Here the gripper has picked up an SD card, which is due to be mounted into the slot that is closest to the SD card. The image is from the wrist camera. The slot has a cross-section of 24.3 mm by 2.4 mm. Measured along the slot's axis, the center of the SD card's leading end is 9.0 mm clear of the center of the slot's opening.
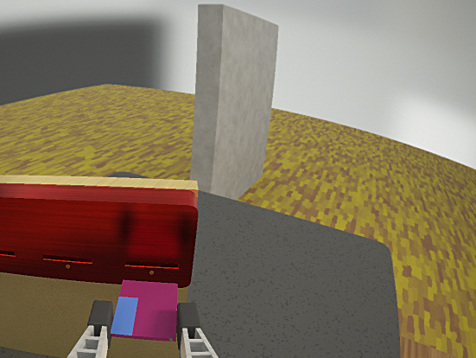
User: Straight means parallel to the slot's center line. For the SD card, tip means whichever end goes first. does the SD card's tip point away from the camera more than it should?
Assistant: yes
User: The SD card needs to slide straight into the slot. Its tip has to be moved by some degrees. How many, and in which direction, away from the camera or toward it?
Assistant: 3 degrees, toward the camera.
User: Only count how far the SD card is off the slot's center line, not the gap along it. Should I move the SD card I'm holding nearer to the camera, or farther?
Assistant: I should move it nearer.
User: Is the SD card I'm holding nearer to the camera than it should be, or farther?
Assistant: It's farther than it should be.
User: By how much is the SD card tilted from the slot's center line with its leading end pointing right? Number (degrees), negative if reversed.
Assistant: +1
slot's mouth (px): [151, 265]
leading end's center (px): [150, 283]
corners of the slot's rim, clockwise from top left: [125, 261], [178, 264], [178, 268], [125, 265]
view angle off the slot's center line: 39 degrees
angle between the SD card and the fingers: 10 degrees
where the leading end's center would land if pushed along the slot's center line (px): [151, 270]
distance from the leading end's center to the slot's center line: 3.2 mm
